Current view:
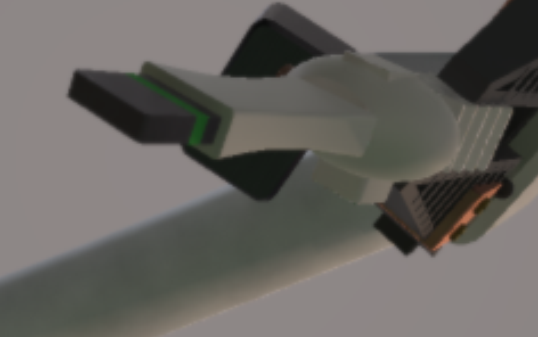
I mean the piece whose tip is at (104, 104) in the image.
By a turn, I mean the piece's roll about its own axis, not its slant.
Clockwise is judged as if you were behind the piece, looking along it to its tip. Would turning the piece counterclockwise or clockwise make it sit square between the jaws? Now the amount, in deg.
17° counterclockwise
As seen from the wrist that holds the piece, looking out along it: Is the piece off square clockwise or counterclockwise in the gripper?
Clockwise
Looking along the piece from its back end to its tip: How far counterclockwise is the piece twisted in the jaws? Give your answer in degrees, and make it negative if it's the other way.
-17
